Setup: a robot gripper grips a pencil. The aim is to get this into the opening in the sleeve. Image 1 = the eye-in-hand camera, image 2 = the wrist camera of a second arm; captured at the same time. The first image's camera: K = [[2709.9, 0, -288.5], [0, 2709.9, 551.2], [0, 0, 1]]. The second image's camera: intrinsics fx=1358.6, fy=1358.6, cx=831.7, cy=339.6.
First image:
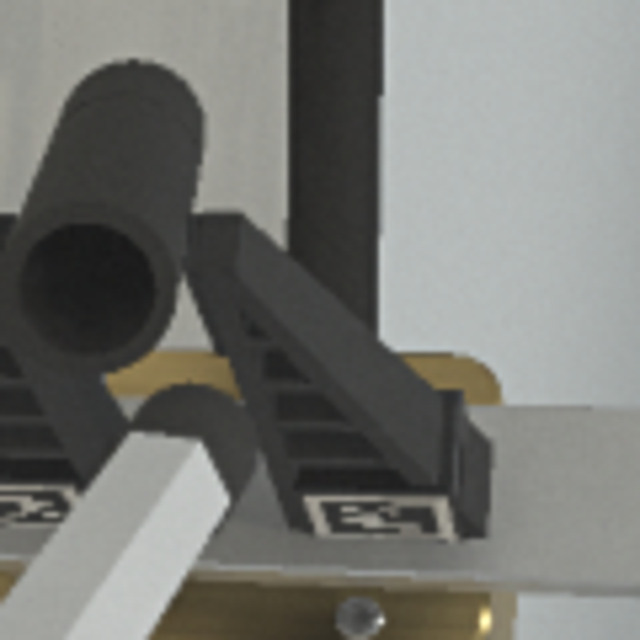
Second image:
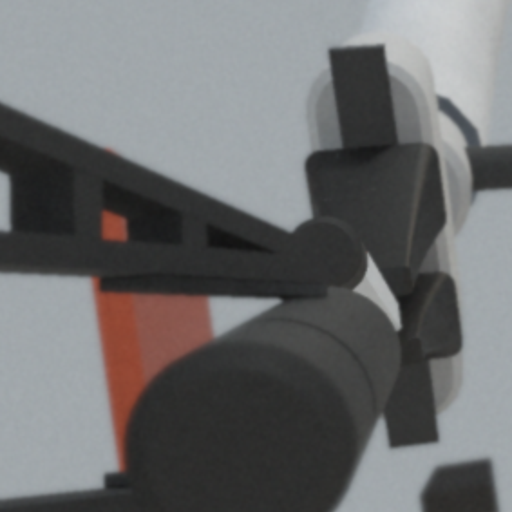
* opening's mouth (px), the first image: (86, 290)
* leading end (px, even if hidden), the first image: (196, 441)
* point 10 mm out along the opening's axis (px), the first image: (76, 324)
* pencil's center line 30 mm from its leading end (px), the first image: (94, 590)
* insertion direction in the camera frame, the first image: [0.21, -0.37, 0.91]
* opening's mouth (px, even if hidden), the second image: (329, 354)
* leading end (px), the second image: (323, 251)
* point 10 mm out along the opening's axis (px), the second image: (338, 345)
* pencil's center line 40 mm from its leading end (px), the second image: (351, 286)
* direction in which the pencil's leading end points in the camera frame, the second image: [0.25, -0.08, -0.97]
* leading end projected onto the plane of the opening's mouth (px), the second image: (294, 262)
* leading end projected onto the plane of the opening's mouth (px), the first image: (212, 324)
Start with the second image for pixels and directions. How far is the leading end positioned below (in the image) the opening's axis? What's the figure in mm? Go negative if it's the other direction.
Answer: -10
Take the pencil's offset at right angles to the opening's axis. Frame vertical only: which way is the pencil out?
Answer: Toward the top
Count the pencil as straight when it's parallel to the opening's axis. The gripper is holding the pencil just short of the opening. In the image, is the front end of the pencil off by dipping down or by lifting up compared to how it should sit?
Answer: up
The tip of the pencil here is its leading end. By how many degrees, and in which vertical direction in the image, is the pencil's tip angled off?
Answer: 10.2° up
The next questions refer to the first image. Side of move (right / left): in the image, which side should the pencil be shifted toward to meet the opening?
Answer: Left
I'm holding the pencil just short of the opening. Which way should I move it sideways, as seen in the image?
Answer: Left.
